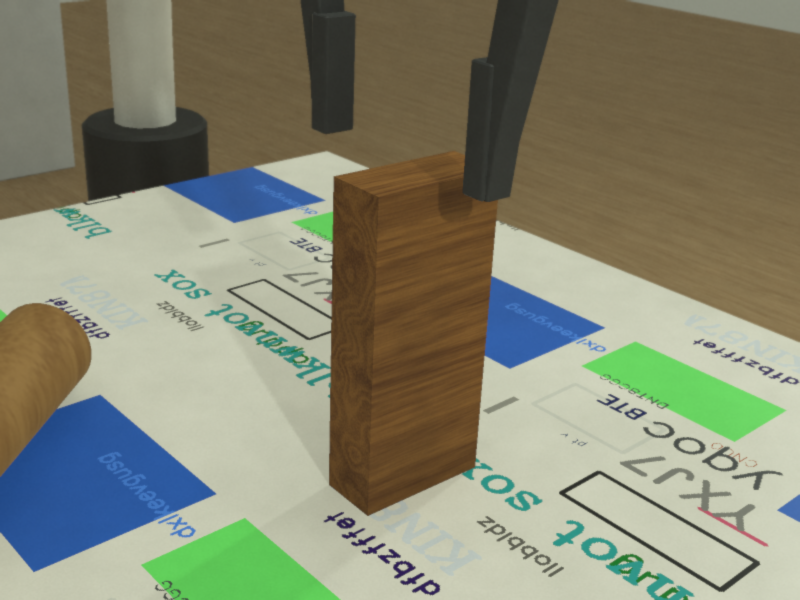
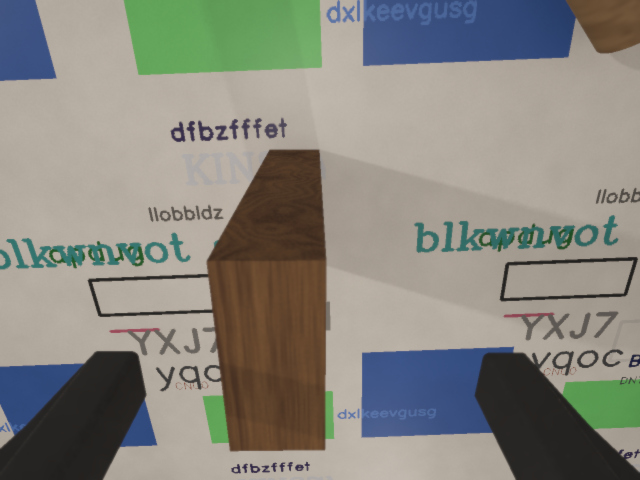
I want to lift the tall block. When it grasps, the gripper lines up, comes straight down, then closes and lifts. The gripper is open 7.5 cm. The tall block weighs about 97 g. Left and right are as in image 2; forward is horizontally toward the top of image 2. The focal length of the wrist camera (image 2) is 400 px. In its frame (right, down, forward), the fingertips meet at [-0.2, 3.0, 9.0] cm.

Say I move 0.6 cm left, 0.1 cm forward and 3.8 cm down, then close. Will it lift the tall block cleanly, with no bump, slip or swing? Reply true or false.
true

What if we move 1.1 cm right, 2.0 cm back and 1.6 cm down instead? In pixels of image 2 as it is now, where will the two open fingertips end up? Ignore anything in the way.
[217, 390] and [483, 391]

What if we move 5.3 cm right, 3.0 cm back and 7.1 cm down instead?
[349, 310] and [527, 311]

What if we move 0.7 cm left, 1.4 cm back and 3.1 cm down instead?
[167, 339] and [410, 340]

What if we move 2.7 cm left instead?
[20, 375] and [358, 376]

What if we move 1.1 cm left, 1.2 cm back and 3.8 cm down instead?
[162, 322] and [395, 323]

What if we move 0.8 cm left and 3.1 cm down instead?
[159, 300] and [412, 302]

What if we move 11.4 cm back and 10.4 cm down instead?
[249, 404] and [379, 405]
